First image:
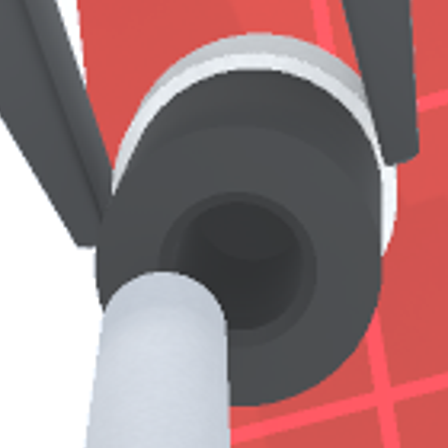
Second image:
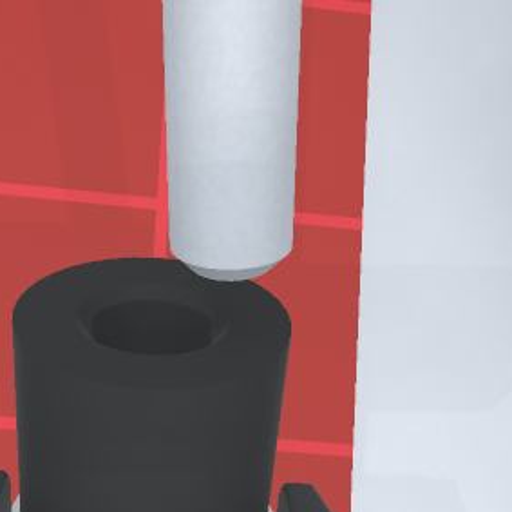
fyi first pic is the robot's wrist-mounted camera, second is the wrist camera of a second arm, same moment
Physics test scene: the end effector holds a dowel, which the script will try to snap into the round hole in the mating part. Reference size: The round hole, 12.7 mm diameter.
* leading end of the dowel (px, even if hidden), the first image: [163, 326]
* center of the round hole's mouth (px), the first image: [237, 271]
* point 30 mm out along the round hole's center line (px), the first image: [213, 379]
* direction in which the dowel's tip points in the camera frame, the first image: [0.03, -0.48, 0.88]
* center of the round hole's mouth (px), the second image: [152, 316]
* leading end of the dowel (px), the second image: [230, 264]
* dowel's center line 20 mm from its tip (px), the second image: [231, 46]
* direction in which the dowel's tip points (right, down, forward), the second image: [0.03, 0.81, 0.59]
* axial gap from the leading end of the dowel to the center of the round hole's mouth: 5.0 mm
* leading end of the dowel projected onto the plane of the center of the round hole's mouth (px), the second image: [226, 311]
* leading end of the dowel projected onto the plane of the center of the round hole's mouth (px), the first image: [168, 309]
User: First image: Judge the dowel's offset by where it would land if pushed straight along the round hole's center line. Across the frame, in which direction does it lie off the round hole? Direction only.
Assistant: left
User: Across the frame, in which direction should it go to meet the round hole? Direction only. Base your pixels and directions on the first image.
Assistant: right
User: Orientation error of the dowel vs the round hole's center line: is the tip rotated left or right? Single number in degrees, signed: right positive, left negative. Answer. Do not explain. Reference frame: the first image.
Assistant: -4.7
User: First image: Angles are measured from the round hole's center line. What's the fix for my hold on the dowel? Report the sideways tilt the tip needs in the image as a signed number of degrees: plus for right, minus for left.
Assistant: 4.7°
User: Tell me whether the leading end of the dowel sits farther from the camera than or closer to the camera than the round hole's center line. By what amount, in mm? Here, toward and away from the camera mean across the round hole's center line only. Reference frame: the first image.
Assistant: farther, 5.5 mm
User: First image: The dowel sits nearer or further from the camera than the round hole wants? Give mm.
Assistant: Further, 5.5 mm.
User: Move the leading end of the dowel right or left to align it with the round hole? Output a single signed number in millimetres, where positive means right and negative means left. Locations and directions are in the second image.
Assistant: -7.4
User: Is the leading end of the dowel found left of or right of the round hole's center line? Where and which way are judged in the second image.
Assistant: right
